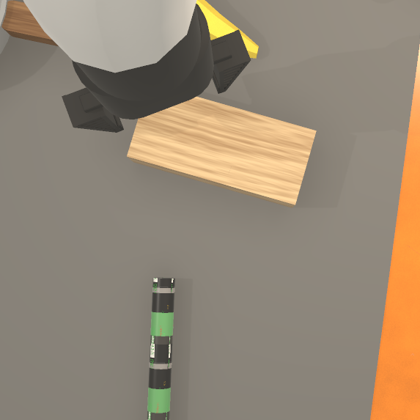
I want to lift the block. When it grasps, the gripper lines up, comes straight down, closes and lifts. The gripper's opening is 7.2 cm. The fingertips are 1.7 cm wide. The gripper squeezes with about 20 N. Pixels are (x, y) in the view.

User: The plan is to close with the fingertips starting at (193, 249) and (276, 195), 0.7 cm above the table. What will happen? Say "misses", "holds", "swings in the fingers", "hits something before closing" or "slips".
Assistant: hits something before closing
